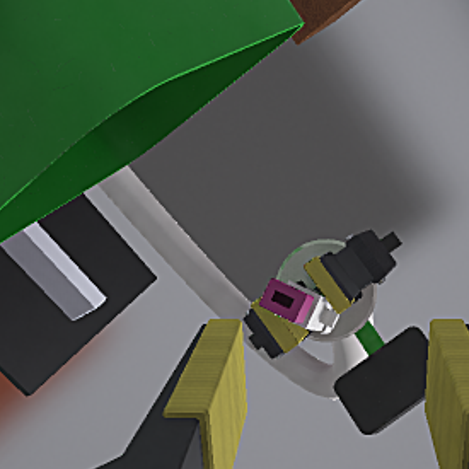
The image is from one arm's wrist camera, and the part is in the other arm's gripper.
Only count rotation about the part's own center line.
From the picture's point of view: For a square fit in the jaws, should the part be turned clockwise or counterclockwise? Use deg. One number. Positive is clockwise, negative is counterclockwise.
29
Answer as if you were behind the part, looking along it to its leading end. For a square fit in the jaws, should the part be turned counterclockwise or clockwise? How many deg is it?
Counterclockwise, 29°
